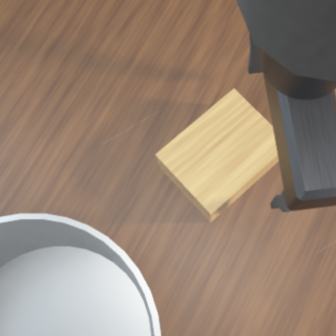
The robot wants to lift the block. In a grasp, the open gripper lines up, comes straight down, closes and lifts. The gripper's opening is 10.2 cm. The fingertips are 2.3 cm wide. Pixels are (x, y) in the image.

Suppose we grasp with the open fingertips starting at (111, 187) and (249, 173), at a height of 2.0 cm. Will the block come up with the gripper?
No.
